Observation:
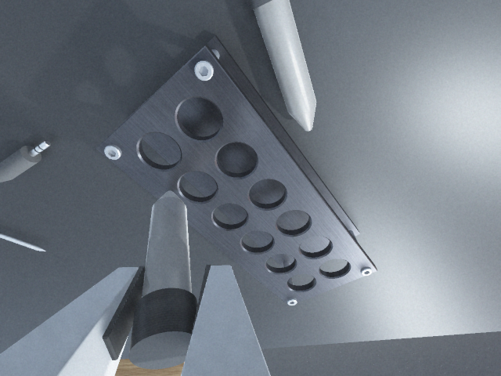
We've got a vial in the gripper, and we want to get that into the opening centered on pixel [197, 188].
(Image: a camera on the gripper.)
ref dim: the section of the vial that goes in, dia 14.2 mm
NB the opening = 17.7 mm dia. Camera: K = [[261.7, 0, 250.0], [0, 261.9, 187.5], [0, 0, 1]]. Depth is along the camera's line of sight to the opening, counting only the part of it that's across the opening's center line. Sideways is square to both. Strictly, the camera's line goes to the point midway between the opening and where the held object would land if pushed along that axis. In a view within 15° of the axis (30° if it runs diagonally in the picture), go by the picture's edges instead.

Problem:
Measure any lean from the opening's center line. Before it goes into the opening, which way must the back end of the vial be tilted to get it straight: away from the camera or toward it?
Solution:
The back end must be tilted 7° away from the camera.
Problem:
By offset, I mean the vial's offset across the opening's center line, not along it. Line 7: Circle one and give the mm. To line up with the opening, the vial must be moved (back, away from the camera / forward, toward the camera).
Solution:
Forward, toward the camera, 7 mm
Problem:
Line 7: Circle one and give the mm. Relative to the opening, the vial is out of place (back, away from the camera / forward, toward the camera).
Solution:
Back, away from the camera, 7 mm
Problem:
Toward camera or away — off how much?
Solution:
7 mm away from the camera.
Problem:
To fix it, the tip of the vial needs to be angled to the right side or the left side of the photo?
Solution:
It needs to be angled to the right side.
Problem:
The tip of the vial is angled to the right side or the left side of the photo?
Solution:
It is angled to the left side.
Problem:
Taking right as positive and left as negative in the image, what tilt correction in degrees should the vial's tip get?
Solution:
12°
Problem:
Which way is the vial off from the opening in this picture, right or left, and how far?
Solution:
Left, 11 mm
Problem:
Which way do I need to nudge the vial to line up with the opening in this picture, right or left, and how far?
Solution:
Right, 11 mm
